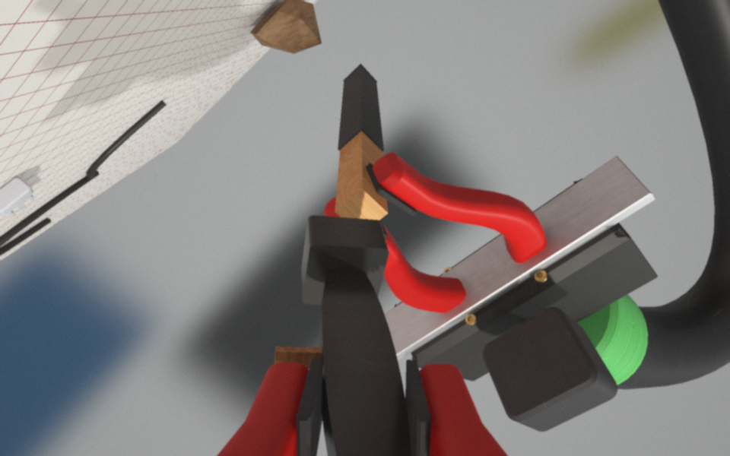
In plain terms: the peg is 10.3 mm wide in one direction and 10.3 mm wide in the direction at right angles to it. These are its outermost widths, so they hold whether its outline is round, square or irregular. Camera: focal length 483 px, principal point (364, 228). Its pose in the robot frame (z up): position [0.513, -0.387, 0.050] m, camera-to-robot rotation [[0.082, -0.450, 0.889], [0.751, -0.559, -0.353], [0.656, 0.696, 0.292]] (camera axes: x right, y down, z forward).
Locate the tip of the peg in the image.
(361, 212)
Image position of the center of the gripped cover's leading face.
(340, 246)
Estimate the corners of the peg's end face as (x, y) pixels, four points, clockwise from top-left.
(335, 211), (362, 189), (388, 213), (360, 234)
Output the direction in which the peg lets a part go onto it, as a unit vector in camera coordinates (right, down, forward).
[-0.01, -0.54, 0.84]
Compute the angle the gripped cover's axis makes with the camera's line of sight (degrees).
39°
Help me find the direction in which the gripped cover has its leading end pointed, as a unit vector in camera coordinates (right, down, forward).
[-0.13, -0.59, 0.80]
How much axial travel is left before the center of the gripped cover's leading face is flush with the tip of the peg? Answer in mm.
17.7 mm
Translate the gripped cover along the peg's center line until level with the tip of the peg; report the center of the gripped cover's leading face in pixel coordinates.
(342, 208)
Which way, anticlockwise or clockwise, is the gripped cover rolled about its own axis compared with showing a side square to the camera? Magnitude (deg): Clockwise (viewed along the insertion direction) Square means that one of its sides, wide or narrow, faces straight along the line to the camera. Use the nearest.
Clockwise, 15°
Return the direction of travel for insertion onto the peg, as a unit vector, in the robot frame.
[0.99, 0.00, -0.14]
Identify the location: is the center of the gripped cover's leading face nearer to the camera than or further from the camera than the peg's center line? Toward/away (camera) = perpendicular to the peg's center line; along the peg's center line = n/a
Nearer
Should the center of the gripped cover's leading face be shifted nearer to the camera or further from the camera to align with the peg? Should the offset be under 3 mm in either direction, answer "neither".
neither
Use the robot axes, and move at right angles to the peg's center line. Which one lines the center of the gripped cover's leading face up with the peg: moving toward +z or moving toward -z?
+z
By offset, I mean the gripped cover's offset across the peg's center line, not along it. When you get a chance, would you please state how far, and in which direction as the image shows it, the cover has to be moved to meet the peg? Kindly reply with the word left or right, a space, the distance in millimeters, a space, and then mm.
right 5.3 mm
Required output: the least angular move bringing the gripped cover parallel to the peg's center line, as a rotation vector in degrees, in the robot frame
[0, -7, 3]
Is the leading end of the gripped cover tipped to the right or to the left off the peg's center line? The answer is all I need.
Left
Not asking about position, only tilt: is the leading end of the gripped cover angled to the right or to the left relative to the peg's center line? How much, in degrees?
Left, 7°
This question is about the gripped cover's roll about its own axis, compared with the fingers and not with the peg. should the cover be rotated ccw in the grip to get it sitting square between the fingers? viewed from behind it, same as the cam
yes
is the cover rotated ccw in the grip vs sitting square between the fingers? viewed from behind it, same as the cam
no
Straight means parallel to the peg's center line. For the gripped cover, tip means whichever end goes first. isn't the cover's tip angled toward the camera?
yes
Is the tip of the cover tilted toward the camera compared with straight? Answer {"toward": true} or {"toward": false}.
{"toward": true}
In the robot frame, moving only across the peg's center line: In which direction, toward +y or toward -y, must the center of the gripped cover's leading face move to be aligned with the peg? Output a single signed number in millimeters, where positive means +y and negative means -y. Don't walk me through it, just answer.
+3.1
